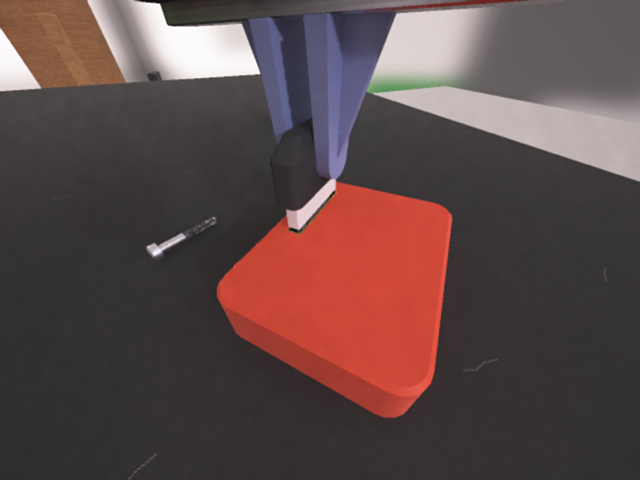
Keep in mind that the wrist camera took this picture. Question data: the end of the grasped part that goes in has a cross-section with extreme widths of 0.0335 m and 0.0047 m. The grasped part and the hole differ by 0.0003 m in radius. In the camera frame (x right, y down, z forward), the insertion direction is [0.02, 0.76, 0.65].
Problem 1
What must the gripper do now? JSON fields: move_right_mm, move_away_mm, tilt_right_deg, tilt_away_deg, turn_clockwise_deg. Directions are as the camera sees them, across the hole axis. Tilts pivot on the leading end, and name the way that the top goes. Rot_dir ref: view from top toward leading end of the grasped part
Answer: {"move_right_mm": 0.0, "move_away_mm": 0.1, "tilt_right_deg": 0, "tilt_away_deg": 0, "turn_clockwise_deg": 0}
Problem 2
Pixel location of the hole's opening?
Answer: (314, 208)
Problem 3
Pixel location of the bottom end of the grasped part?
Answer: (314, 205)
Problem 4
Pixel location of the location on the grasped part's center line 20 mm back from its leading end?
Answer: (312, 160)
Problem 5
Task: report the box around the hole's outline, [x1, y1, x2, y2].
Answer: [287, 189, 336, 233]
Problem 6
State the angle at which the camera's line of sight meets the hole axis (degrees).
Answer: 56
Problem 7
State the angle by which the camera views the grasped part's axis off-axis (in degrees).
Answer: 56
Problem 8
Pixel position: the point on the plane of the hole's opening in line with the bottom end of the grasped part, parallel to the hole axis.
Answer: (314, 208)
